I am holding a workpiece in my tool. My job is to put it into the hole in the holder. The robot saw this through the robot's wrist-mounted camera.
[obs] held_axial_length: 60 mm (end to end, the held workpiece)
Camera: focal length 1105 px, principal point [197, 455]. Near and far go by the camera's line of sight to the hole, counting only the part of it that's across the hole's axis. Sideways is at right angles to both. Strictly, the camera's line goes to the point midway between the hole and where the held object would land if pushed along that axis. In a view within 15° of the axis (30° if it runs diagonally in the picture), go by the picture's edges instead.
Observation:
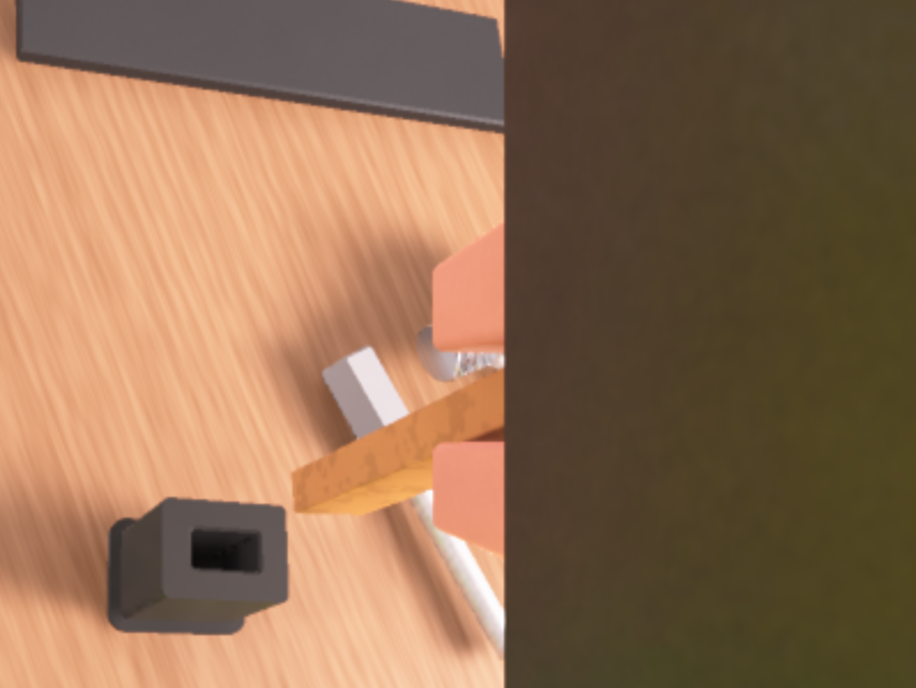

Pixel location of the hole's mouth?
[226, 550]
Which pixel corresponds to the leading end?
[328, 493]
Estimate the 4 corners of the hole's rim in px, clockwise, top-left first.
[191, 528], [259, 532], [260, 571], [192, 567]
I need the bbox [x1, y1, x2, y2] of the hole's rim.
[191, 528, 260, 571]
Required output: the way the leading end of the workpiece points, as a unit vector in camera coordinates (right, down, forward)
[-0.36, 0.23, 0.90]
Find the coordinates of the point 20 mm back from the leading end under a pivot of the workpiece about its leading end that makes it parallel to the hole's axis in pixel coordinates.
[401, 453]
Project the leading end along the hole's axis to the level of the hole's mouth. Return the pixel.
[259, 531]
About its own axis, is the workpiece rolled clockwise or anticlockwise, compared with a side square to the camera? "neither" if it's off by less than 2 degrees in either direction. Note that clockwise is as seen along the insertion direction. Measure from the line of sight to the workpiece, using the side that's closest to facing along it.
clockwise
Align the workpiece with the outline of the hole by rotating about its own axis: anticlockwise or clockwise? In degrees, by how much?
clockwise, 3 degrees
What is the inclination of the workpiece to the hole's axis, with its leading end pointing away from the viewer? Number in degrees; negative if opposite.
-1
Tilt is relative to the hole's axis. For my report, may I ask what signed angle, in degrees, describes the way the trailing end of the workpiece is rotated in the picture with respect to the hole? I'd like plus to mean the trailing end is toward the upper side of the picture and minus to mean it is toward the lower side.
-3°
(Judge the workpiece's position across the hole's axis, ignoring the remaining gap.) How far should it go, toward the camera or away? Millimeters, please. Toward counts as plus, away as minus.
+6.5 mm
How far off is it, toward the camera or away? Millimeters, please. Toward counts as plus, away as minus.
-6.5 mm
